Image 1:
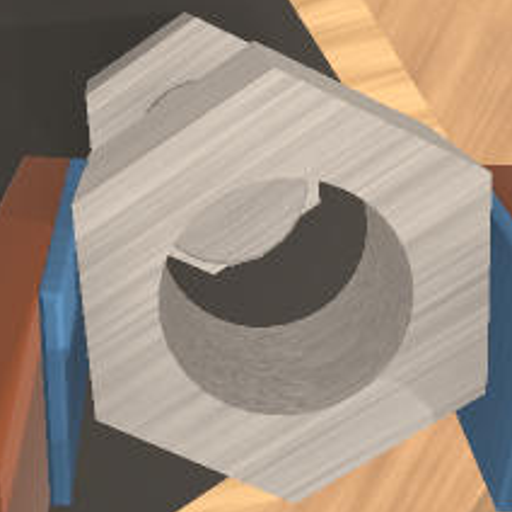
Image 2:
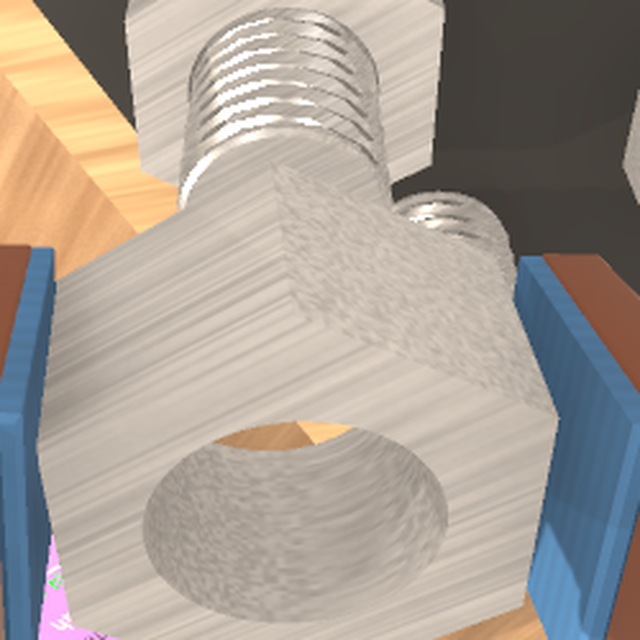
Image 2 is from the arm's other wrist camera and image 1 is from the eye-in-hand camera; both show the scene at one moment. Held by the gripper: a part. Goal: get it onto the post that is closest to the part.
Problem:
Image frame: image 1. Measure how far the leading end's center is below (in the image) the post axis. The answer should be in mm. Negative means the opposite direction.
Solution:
0.1

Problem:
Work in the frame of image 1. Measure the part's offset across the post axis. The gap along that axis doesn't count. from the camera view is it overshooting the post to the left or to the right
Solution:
to the right

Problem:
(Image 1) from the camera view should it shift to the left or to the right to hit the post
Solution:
to the left

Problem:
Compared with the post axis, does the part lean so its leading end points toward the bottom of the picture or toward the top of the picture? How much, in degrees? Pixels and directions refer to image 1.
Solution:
2.5° up

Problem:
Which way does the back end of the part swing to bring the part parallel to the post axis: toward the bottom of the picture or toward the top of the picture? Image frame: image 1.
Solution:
Up

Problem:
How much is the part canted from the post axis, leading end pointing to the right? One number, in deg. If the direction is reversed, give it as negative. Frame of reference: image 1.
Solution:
4.5

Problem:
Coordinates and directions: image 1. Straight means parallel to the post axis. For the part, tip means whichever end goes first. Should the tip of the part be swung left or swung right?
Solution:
It should be swung left.

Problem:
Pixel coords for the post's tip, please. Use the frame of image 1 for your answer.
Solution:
(228, 187)

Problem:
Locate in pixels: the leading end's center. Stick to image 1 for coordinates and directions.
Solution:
(263, 231)

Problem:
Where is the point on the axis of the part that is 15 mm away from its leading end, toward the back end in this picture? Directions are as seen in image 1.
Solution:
(278, 280)

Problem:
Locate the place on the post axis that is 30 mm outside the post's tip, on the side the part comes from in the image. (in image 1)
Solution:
(268, 251)

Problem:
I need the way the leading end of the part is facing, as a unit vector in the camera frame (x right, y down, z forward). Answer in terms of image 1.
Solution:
[0.00, -0.27, 0.96]

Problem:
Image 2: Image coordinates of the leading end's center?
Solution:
(274, 360)

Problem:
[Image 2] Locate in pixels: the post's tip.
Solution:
(283, 221)

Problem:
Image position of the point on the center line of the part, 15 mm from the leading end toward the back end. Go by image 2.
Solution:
(288, 479)

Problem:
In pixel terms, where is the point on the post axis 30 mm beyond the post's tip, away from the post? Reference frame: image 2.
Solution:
(283, 423)

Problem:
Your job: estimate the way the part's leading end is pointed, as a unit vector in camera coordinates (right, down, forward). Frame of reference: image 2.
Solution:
[0.01, -0.61, 0.79]

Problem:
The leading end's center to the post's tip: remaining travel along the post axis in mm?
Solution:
22.1 mm

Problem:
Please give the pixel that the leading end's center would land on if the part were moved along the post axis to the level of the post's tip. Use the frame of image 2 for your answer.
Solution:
(275, 220)

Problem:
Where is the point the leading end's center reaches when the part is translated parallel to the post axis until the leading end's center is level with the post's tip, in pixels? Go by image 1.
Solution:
(234, 187)
